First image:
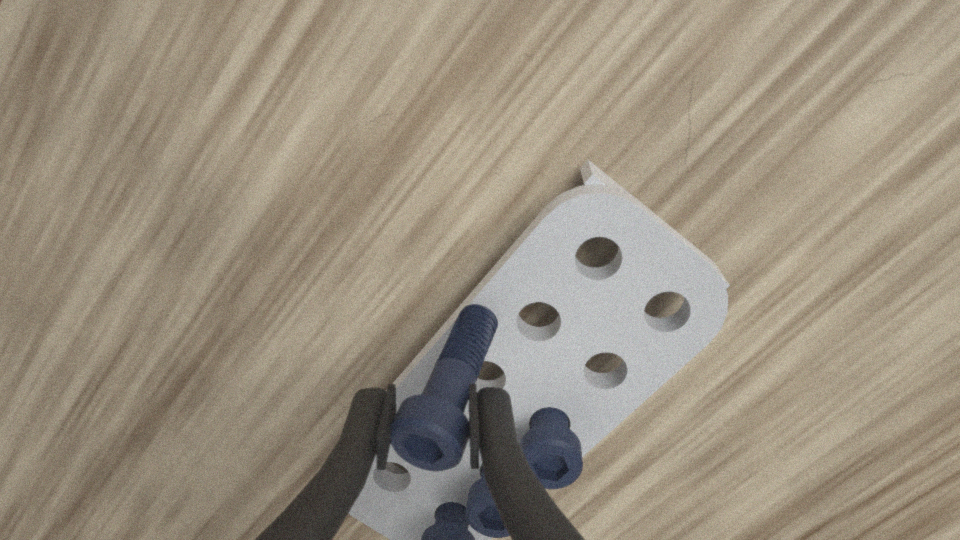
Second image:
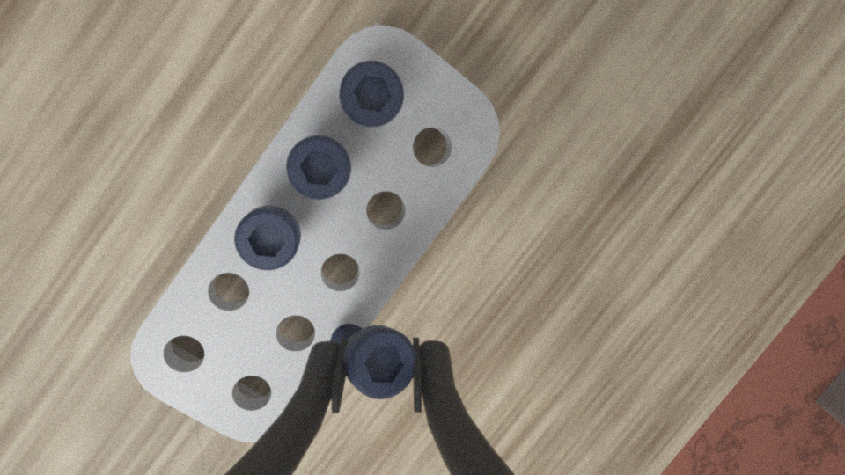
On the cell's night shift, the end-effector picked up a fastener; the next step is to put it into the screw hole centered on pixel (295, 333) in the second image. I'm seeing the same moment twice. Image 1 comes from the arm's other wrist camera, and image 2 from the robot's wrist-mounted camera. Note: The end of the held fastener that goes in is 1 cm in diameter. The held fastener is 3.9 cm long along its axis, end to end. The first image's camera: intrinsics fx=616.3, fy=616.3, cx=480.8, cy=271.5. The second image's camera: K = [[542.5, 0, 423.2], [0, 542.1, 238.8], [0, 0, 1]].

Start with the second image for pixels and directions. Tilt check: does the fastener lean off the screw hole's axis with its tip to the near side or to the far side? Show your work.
Tip at (347, 340)
30 mm back along its center line: (373, 357)
If it were straight, that would be at (349, 389)
The difference has a component of 30.3 px to the near side
At about 4.03 px/mm, that's 30.3 / 4.03 = 7.5 mm
Its back end leans asin(7.5 / 30) = 14° that way, so its tip points to the far side
Final answer: far side

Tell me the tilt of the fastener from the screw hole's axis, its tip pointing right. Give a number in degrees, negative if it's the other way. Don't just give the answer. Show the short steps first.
Tip at (347, 340)
30 mm back along its center line: (373, 357)
If it were straight, that would be at (349, 389)
The difference has a component of 21.5 px right
At about 4.31 px/mm, that's 21.5 / 4.31 = 5.0 mm
Its back end leans asin(5.0 / 30) = 10° that way, so its tip points left
Final answer: -10
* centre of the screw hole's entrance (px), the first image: (538, 321)
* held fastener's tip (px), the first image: (479, 318)
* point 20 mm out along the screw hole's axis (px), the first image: (538, 365)
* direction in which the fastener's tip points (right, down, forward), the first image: [0.27, -0.58, 0.76]
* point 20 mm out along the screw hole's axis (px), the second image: (289, 362)
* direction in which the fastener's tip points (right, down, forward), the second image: [-0.34, 0.04, 0.94]
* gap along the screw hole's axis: 3.1 mm
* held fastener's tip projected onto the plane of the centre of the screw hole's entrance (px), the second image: (347, 336)
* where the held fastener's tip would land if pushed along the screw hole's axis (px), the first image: (480, 312)

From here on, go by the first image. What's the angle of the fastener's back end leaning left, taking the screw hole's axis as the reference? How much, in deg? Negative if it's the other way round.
10

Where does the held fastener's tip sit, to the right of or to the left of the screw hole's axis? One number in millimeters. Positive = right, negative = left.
-14.6

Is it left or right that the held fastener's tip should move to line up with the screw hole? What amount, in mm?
14.6 mm right
